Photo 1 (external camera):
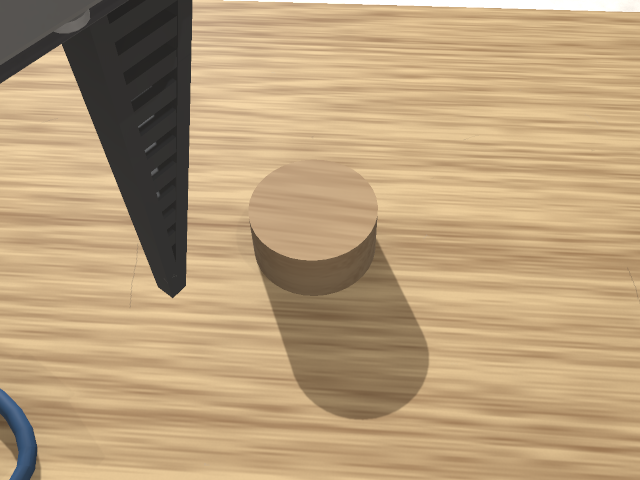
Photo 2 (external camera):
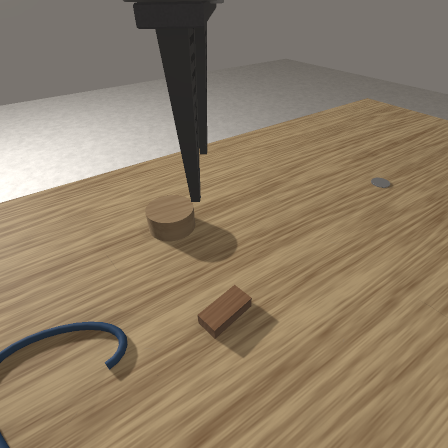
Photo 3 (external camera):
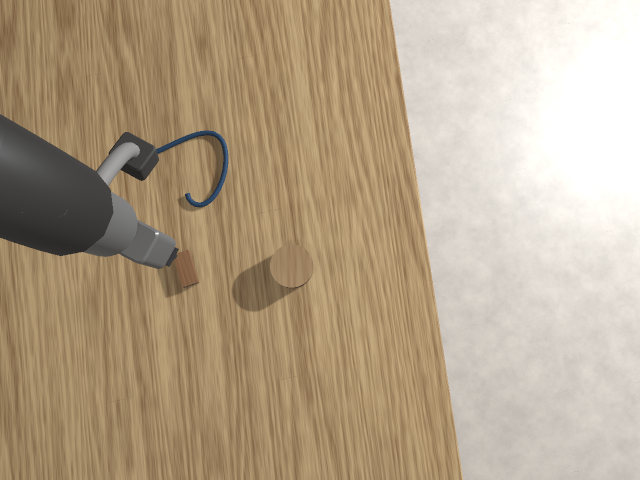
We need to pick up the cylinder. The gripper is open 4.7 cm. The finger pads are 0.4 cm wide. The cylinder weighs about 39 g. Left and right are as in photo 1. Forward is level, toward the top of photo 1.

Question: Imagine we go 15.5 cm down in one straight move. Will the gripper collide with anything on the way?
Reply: Yes
